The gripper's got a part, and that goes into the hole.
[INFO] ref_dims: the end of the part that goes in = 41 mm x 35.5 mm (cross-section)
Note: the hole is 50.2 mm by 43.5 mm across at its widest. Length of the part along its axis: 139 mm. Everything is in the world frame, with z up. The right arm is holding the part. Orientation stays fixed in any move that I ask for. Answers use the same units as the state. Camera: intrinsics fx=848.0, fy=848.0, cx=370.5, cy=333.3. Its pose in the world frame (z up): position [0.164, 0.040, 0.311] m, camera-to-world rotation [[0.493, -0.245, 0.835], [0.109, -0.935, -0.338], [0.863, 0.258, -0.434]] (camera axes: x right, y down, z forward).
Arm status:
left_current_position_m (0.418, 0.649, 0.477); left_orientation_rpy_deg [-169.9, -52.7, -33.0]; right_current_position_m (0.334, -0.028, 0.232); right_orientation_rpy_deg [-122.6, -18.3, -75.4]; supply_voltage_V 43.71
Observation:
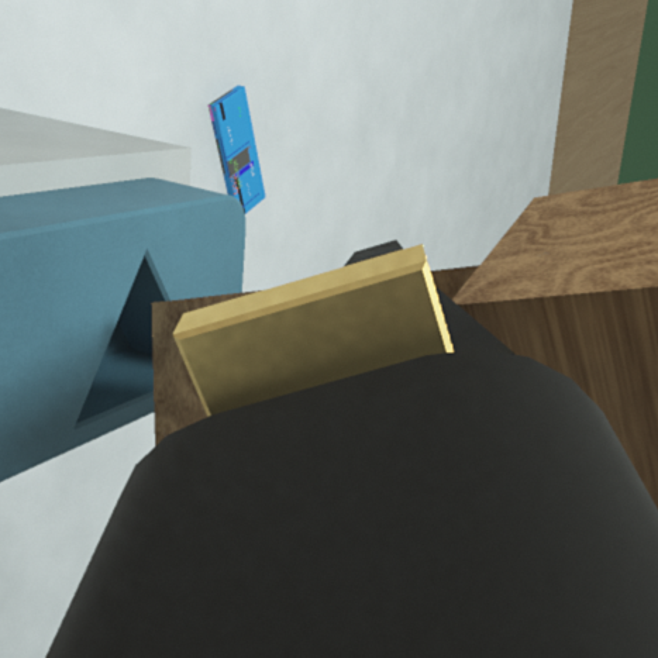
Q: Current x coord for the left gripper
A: 0.418 m

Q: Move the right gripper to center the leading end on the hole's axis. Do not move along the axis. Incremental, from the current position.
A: (0.008, 0.000, 0.000)

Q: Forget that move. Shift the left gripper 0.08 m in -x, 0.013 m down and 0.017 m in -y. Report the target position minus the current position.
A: (-0.080, -0.017, -0.013)
